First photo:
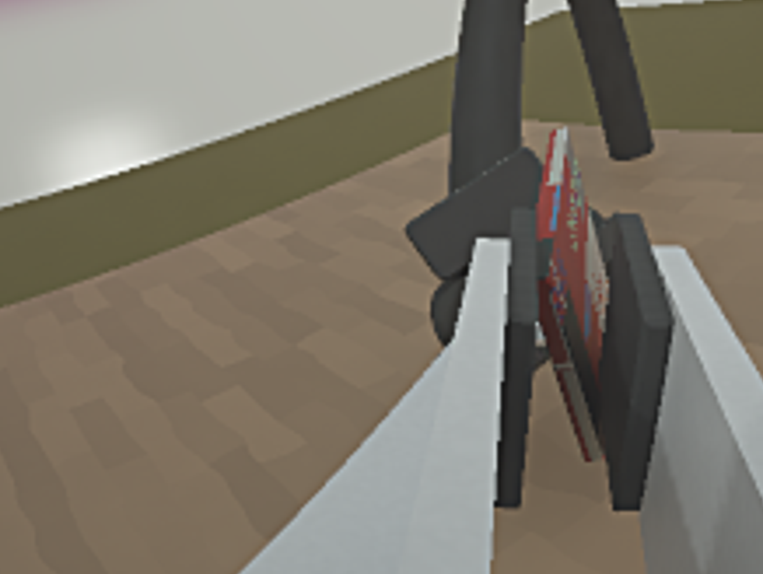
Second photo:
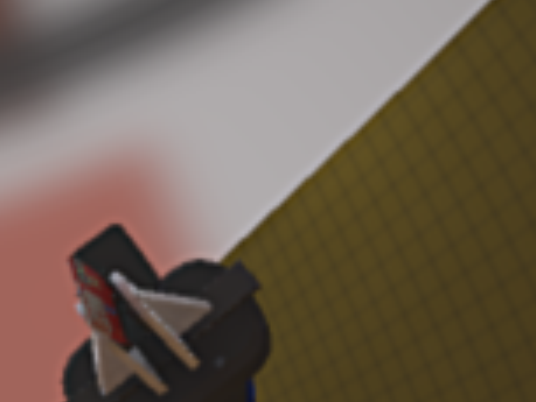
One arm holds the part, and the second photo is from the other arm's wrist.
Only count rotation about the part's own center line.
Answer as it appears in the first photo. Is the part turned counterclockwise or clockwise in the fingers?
counterclockwise
